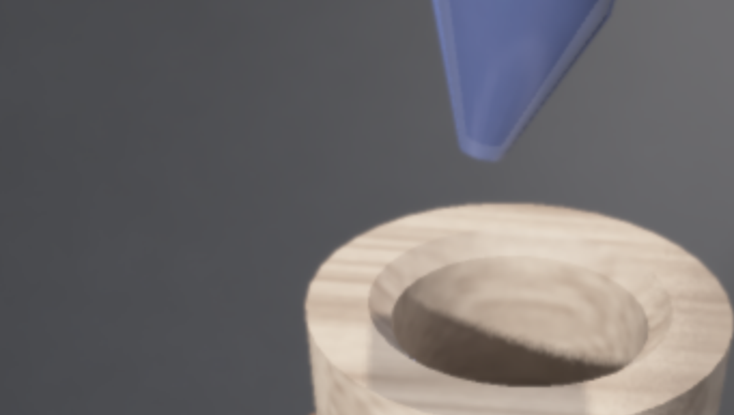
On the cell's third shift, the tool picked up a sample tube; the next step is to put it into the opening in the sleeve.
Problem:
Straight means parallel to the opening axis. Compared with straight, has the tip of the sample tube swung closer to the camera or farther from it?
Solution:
closer
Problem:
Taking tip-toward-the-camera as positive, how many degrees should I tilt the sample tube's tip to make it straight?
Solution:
-6 degrees
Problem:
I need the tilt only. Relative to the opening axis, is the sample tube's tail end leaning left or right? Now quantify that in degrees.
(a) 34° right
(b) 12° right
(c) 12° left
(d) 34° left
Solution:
b
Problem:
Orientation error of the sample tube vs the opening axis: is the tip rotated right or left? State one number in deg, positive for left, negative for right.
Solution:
12
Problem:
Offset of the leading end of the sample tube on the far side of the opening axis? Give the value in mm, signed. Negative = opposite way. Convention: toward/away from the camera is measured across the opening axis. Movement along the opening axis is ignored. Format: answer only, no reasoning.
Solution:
9.4
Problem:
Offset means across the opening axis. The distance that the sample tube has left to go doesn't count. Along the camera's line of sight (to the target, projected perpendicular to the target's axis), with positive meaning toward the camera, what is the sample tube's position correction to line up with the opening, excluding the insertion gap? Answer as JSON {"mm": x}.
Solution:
{"mm": 9.4}
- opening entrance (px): (521, 299)
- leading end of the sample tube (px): (481, 152)
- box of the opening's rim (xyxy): [390, 237, 650, 373]
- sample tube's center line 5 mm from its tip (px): (501, 67)
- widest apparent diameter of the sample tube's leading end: 44 px
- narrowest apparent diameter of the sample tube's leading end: 14 px
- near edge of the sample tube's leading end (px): (481, 159)
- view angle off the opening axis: 59°
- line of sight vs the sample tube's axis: 72°
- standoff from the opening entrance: 4.4 mm
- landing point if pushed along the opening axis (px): (480, 219)
